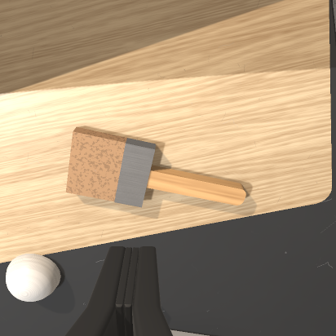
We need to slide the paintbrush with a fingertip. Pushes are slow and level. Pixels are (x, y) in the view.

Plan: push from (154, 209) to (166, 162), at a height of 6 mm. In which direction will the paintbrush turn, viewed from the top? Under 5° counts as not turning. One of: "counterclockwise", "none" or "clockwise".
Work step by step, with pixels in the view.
In the view, it goes mostly up.
The center of mass is at (139, 174).
The push's line passes right of the center of mass.
Pushing up, right of the center of mass, turns it counterclockwise.
Answer: counterclockwise
